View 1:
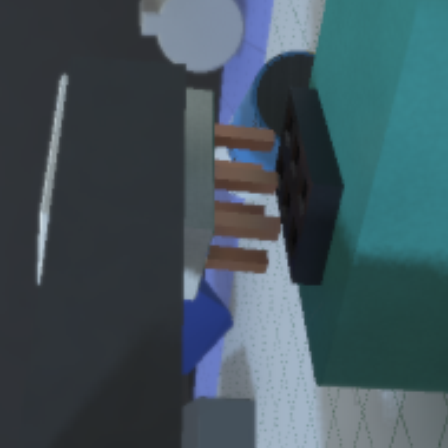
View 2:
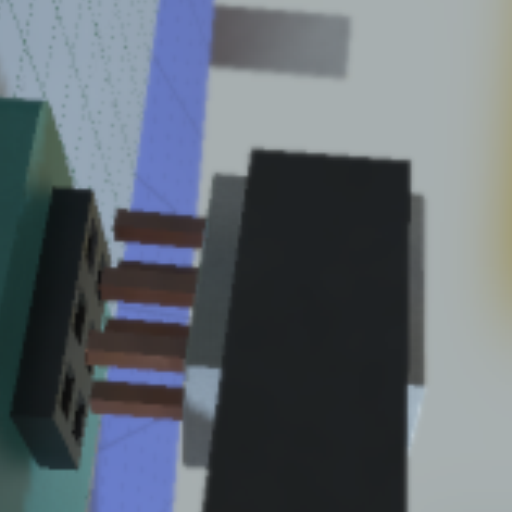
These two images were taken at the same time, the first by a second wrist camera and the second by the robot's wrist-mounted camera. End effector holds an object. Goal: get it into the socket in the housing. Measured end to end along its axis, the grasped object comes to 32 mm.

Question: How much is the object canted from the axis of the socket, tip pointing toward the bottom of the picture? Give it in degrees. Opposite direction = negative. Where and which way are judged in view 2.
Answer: -1

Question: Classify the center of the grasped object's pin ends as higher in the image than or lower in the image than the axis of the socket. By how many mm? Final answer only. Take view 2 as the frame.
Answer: higher, 2.5 mm

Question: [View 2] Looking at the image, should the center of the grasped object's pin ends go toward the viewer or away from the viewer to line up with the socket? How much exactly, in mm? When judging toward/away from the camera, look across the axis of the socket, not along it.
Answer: away, 3.7 mm

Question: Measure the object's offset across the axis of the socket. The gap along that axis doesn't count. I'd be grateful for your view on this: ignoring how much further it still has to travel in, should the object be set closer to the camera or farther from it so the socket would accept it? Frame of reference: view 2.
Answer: farther

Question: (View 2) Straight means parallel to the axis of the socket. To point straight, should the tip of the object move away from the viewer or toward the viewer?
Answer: away

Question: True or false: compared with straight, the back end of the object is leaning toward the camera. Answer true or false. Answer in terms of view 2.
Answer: false

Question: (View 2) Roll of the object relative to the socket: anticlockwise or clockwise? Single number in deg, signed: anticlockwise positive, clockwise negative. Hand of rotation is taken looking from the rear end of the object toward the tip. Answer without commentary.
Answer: -15
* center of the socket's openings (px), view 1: (290, 180)
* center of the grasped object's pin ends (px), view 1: (269, 200)
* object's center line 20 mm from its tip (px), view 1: (132, 186)
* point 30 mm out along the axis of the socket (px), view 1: (78, 165)
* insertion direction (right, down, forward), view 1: [1.00, 0.07, 0.06]
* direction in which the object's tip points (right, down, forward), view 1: [0.99, 0.11, 0.09]
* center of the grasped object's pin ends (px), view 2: (103, 308)
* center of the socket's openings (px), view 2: (85, 332)
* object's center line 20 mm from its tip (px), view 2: (300, 326)
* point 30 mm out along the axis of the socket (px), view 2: (372, 351)
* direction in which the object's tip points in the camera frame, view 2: [-0.99, -0.10, -0.10]
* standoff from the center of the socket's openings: 2.3 mm
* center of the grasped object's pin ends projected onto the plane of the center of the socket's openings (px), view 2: (81, 307)
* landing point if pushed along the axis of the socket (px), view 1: (285, 201)

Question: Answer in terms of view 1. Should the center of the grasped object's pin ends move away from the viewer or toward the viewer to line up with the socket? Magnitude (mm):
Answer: toward, 3.3 mm

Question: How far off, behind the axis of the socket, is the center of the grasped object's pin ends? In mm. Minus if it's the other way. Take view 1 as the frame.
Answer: 3.3
